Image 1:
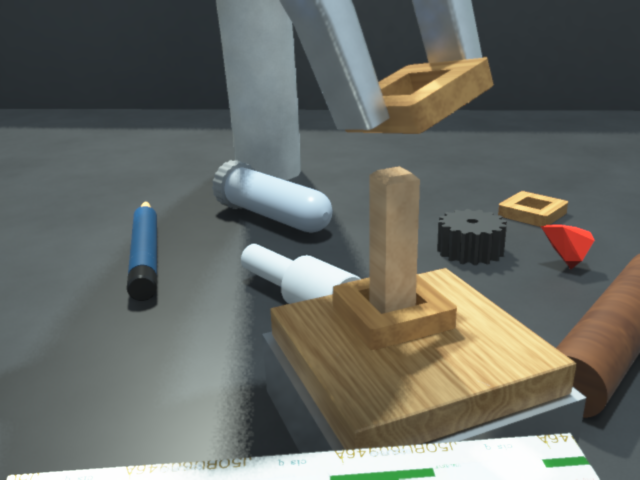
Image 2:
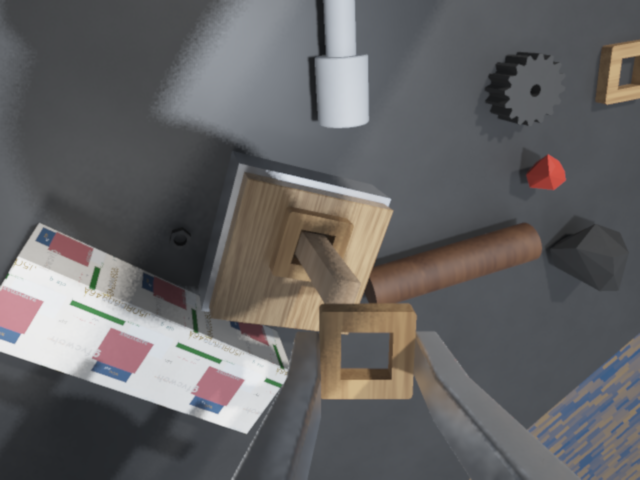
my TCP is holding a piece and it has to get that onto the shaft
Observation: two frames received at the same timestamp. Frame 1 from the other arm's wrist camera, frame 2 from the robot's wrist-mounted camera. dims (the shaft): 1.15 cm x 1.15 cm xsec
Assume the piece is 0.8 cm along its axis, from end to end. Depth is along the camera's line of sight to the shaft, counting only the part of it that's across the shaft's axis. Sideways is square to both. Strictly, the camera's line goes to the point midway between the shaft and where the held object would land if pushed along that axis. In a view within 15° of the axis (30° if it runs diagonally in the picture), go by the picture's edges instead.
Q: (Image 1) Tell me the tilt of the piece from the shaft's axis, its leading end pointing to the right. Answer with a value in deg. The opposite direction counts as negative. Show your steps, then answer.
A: Leading end at (417, 109)
10 mm back along its center line: (407, 76)
If it were straight, that would be at (418, 74)
The difference has a component of 10.7 px to the left
At about 3.58 px/mm, that's 10.7 / 3.58 = 3.0 mm
Its back end leans asin(3.0 / 10) = 17° that way, so its leading end points to the right
So: +17
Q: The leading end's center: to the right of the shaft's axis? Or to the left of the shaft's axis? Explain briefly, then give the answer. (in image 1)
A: Leading end at (417, 109), shaft at (394, 171)
Gap along the axis ≈ 20.6 mm
Pushed straight on, it lands at (415, 177)
Its miss has a component of 21.0 px to the right
Scale that way ≈ 3.28 px/mm
Offset = 21.0 / 3.28 = 6.4 mm
So: Right
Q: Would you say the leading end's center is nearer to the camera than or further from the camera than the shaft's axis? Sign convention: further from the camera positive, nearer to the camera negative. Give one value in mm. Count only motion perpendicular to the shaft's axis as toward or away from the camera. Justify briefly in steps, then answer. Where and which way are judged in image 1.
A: Image 1: leading end at (417, 109), shaft at (394, 171)
Image 2: leading end at (364, 345), shaft at (344, 296)
Let g be the gap along the axis, d the offset away from image 1's camera, and s the offset to the right in image 1
s ≈ 6.4 mm
In image 1 it looks 17.9 mm out along the axis: 0.95 g + 0.3 d - 0.01 s = 17.9
In image 2 it looks -4.0 mm across the axis (right is positive): 0.98 d + 0.21 s = -4.0
Solving: g = 20.6 mm, d = -5.5 mm
So: -5.5
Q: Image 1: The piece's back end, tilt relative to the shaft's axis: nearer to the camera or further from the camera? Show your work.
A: Leading end at (417, 109)
10 mm back along its center line: (407, 76)
If it were straight, that would be at (418, 74)
The difference has a component of 0.5 px nearer to the camera
At about 0.58 px/mm, that's 0.5 / 0.58 = 0.9 mm
Its back end leans asin(0.9 / 10) = 5° that way, so its leading end points further from the camera
So: Nearer
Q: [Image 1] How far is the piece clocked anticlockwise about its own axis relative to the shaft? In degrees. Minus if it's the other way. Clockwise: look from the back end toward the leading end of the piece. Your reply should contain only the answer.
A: +16
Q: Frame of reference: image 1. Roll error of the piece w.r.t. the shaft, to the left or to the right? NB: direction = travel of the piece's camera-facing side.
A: Right
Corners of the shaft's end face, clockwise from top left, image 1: (377, 170), (399, 166), (412, 173), (389, 177)
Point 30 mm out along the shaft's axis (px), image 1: (396, 73)
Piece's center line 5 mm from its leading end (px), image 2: (365, 352)
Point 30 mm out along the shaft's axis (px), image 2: (374, 341)
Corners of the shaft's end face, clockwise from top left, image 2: (338, 286), (357, 288), (350, 306), (332, 304)
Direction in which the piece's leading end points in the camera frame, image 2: [0.00, -0.23, 0.97]
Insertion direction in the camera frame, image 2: [-0.26, -0.38, 0.89]
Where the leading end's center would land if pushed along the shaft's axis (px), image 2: (345, 315)
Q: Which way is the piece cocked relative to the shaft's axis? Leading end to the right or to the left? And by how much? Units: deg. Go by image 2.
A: 8° right
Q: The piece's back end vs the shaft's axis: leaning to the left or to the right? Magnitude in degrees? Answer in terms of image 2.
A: 8° left
